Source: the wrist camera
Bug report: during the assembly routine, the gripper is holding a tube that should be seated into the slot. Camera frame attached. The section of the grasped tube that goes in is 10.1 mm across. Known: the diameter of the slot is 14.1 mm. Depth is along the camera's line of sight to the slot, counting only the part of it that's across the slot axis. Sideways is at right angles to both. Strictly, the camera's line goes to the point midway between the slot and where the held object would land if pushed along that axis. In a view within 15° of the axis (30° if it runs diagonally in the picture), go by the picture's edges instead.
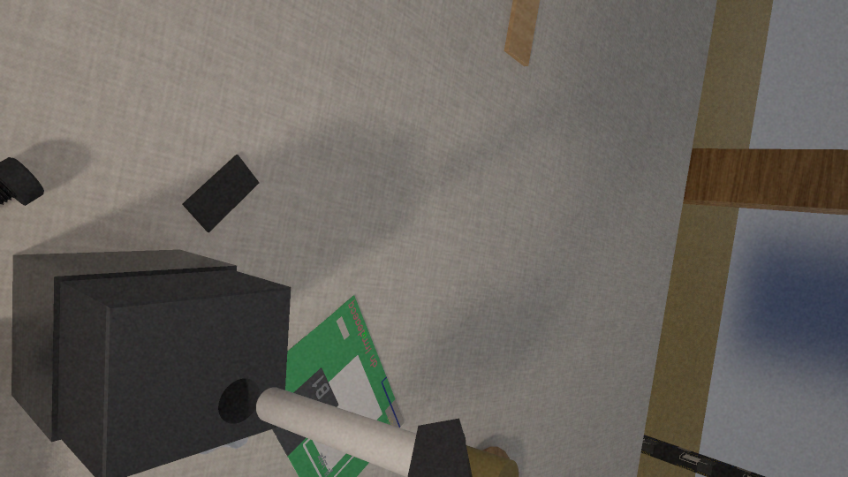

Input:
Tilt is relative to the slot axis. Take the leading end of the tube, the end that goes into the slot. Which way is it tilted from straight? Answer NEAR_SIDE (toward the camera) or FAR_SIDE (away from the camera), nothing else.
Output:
NEAR_SIDE
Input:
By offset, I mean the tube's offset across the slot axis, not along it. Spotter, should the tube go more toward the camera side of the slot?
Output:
Yes
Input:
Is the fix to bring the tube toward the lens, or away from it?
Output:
Toward the lens, 2.0 mm.
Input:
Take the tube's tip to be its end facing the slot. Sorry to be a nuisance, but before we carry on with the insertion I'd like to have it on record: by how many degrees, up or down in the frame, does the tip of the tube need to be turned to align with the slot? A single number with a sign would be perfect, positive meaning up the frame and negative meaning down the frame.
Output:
+6°
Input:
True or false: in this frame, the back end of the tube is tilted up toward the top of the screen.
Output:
True
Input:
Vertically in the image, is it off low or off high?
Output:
High
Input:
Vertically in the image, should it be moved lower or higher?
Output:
Lower
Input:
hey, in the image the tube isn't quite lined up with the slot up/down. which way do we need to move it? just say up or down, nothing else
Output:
down
